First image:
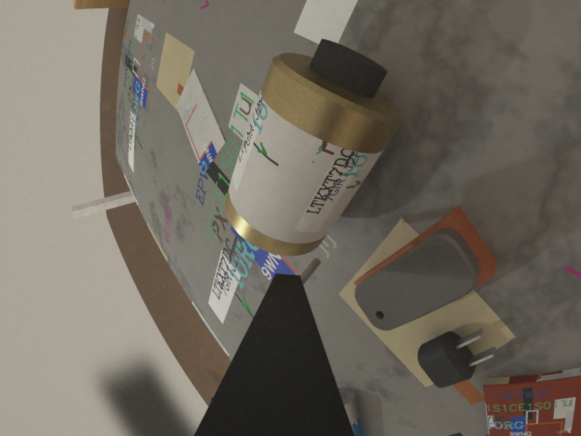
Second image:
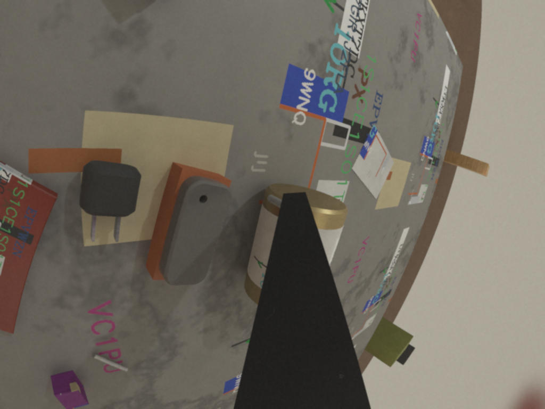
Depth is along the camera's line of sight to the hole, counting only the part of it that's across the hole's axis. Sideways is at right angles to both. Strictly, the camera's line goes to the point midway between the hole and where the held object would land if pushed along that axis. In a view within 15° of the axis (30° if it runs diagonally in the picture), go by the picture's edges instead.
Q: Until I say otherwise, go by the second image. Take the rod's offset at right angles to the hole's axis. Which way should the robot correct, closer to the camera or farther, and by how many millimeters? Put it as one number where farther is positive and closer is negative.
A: -35.3 mm
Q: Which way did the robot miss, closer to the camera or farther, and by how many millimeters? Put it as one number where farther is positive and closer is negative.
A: +35.3 mm
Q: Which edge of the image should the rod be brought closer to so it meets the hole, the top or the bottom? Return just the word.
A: bottom
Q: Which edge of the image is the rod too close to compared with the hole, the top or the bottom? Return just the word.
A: top
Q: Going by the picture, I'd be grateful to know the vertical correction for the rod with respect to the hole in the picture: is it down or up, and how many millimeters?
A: Down, 19.3 mm
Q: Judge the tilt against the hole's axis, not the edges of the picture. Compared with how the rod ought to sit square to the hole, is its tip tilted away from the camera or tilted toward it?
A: Away from the camera
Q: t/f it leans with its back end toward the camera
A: true
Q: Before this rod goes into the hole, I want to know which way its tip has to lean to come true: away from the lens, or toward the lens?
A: Toward the lens
